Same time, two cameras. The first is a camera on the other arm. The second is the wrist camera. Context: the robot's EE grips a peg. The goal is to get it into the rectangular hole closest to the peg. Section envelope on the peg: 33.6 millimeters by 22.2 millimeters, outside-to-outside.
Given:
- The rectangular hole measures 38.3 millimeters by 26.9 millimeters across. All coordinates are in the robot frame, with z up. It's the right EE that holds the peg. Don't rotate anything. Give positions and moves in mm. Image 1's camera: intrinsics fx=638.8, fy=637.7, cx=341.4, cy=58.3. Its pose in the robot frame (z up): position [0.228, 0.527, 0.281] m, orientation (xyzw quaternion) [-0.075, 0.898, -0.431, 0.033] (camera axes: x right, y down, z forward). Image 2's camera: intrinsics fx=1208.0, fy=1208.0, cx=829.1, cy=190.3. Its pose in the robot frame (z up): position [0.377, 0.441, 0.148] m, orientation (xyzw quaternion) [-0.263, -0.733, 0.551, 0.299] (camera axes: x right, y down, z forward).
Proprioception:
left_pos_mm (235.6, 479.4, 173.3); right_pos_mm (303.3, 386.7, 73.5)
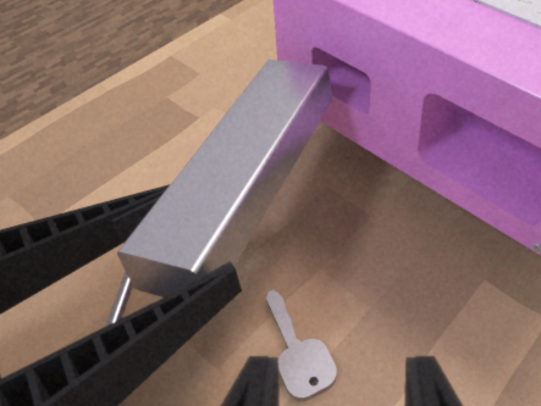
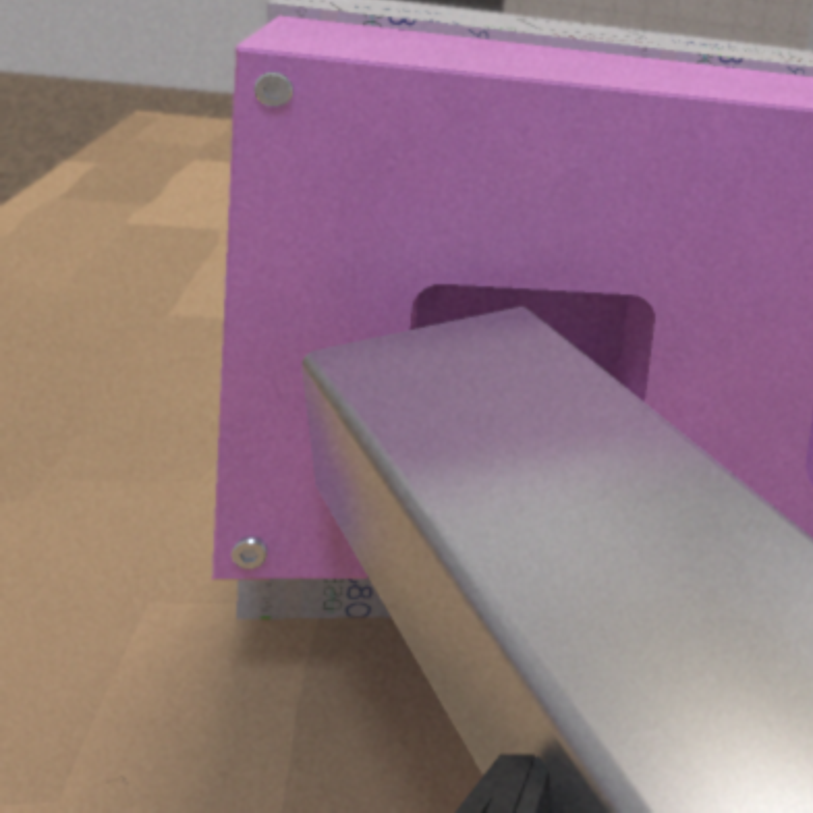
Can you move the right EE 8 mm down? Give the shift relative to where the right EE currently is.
(0.0, 0.0, -8.0)
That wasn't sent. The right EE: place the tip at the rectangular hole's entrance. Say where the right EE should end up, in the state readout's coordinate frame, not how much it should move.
(283.3, 383.3, 73.5)
